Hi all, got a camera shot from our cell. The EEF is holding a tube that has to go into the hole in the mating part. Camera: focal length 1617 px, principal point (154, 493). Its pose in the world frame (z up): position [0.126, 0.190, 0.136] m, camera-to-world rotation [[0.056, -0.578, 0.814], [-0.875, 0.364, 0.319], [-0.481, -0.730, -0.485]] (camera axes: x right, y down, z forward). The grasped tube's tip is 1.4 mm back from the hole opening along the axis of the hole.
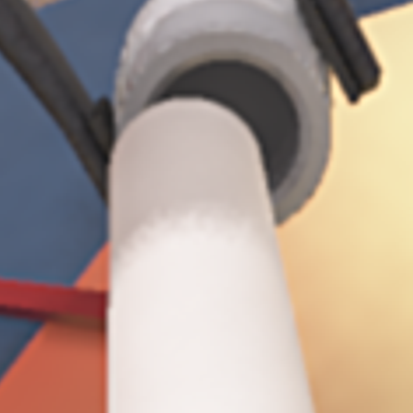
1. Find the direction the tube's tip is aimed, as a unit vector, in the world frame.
[1.00, 0.09, -0.01]
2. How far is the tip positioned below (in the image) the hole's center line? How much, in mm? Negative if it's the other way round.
4.4
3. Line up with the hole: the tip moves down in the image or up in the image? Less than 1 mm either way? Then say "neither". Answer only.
Up
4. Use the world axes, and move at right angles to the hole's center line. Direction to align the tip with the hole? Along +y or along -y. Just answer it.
-y
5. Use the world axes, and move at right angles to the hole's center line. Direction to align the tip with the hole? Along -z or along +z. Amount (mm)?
+z, 1.3 mm
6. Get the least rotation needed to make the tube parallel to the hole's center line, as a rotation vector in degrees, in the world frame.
[-1, 7, 1]
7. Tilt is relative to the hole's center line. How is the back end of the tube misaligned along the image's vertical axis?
Tilted down
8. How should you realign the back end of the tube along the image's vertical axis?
Tilt it up
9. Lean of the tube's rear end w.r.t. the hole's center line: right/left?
Right
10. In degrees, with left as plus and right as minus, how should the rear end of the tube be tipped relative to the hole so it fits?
+3°
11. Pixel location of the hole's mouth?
(224, 138)
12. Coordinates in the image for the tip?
(185, 172)
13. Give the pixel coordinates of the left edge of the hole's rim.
(148, 137)
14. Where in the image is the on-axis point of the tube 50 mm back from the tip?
(202, 338)
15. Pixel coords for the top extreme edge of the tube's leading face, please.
(186, 99)
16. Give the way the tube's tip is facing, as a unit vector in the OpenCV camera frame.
[-0.02, -0.53, 0.85]
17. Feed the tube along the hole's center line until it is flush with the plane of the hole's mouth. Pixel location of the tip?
(186, 170)
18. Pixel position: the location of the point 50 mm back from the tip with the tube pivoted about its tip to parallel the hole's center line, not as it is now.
(179, 290)
